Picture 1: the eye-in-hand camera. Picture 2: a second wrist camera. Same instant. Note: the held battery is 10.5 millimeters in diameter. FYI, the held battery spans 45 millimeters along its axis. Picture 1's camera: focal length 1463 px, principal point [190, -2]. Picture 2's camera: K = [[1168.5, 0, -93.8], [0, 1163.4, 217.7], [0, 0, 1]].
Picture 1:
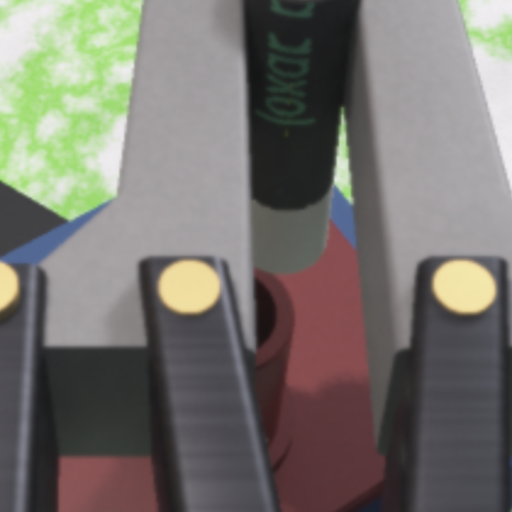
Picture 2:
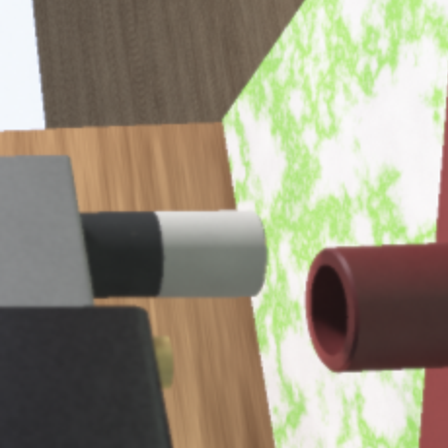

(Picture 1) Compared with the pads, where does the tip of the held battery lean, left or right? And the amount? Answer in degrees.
0°
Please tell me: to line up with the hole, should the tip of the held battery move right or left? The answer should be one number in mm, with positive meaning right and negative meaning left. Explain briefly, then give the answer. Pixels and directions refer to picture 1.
Tip at [280, 236], hole at [228, 312]
Gap along the axis ≈ 9.0 mm
Pushed straight in, it lands at [275, 276]
Its miss has a component of 42.5 px right
Scale that way ≈ 8.62 px/mm
Offset = 42.5 / 8.62 = 4.9 mm
Final answer: -4.9
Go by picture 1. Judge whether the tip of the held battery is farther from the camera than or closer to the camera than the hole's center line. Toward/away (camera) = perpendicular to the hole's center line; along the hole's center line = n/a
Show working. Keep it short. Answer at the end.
Picture 1: tip at [280, 236], hole at [228, 312]
Picture 2: tip at [255, 253], hole at [328, 309]
Let g be the gap along the axis, d the offset away from picture 1's camera, and s the offset to the right in picture 1
s ≈ 4.9 mm
In picture 1 it looks 8.8 mm out along the axis: 0.47 g + 0.88 d - 0.03 s = 8.8
In picture 2 it looks 7.7 mm out along the axis: 0.92 g + 0.2 d - 0.33 s = 7.7
Solving: g = 9.0 mm, d = 5.4 mm
Final answer: farther
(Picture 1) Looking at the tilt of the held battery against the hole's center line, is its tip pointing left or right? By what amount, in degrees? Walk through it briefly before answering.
Tip at [280, 236]
30 mm back along its center line: [294, 60]
If it were straight, that would be at [301, 76]
The difference has a component of 8.7 px left
At about 10.3 px/mm, that's 8.7 / 10.3 = 0.8 mm
Its rear end leans asin(0.8 / 30) = 2° that way, so its tip points right
Final answer: right, 2°
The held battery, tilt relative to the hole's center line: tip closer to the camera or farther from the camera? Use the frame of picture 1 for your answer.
closer
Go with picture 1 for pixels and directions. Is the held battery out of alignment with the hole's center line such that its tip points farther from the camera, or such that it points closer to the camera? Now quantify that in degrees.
closer, 4°
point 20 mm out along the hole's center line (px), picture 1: [236, 220]
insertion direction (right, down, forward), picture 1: [-0.02, 0.64, 0.76]
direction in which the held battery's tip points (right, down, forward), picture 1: [0.00, 0.69, 0.72]
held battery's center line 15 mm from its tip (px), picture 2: [131, 254]
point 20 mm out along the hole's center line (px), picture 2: [166, 317]
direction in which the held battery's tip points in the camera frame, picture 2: [1.00, -0.01, -0.01]
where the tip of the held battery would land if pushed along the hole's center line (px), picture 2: [328, 250]
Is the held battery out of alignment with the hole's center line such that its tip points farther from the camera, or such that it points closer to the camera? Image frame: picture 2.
closer
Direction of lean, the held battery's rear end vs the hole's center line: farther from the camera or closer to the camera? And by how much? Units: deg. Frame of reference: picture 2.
farther, 3°
